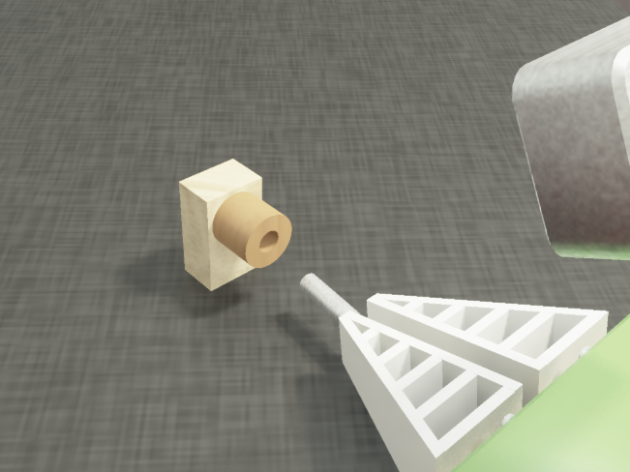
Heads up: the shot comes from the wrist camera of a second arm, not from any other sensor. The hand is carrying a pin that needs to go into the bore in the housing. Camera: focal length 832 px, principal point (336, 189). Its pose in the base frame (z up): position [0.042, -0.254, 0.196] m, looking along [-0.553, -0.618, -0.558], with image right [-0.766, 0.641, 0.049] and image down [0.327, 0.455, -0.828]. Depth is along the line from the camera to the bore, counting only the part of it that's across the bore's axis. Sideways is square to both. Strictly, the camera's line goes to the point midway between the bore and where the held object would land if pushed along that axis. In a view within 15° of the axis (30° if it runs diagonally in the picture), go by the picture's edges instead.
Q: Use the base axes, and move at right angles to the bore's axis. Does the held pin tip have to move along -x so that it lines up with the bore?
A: no
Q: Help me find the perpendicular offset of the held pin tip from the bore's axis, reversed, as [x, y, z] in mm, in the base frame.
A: [6.0, 0.4, 12.6]
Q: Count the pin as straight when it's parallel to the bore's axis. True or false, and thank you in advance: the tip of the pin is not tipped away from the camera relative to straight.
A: False
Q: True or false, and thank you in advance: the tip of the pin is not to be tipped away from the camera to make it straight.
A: True
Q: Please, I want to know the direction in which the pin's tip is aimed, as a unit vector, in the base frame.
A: [-0.04, -1.00, -0.02]
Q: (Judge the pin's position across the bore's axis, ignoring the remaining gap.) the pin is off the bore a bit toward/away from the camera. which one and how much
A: away, 13.5 mm
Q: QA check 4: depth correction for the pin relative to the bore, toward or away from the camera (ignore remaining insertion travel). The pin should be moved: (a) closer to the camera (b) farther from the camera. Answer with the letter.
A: a
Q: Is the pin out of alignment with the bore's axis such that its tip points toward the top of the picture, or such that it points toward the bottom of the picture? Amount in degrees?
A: up, 4 degrees
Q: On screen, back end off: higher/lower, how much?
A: Lower, 4°
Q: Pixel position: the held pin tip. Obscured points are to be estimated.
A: (306, 281)
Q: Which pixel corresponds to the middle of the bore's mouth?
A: (269, 241)
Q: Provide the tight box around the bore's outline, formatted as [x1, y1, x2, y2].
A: [259, 230, 278, 252]
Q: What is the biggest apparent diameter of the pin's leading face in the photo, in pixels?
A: 17 px
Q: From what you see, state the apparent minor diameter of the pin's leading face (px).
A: 10 px
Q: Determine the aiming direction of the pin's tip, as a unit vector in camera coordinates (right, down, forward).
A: [-0.61, -0.45, 0.65]
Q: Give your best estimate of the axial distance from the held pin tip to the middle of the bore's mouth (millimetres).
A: 12.4 mm
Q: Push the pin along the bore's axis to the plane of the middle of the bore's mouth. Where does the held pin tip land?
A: (282, 263)
